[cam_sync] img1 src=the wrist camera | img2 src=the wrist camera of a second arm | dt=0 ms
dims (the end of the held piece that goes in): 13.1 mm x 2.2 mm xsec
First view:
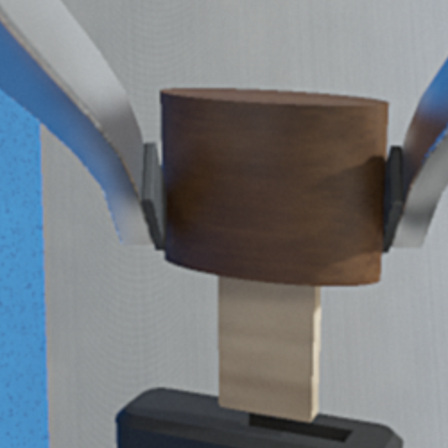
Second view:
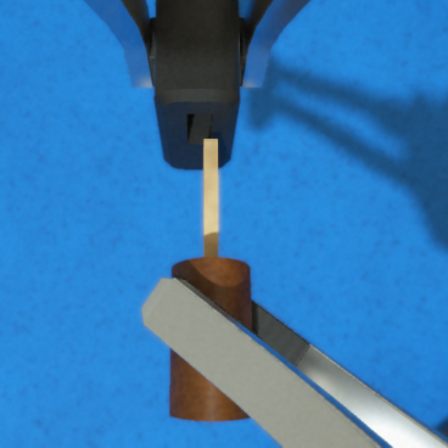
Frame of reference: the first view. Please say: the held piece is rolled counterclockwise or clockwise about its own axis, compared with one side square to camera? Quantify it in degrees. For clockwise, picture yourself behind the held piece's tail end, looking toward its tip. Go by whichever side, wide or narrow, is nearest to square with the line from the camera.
Clockwise, 22 degrees
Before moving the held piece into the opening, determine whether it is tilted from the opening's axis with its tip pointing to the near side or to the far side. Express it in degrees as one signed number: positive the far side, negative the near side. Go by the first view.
0
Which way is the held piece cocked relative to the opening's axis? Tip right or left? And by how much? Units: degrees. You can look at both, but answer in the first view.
0 degrees
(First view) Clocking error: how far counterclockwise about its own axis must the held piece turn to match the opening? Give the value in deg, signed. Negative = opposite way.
0
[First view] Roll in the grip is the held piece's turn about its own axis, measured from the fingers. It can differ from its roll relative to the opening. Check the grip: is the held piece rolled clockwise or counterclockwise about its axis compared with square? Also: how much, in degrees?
Clockwise, 21 degrees
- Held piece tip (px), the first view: [267, 411]
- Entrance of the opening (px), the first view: [295, 426]
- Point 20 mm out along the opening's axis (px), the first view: [298, 281]
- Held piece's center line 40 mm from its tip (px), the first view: [270, 100]
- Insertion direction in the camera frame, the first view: [-0.01, 0.94, 0.33]
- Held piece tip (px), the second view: [210, 150]
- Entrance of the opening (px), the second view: [199, 130]
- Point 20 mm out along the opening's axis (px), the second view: [199, 255]
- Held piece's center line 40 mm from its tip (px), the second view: [211, 410]
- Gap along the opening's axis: 2.4 mm
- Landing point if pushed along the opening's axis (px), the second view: [210, 136]
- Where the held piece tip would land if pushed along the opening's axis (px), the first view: [267, 428]
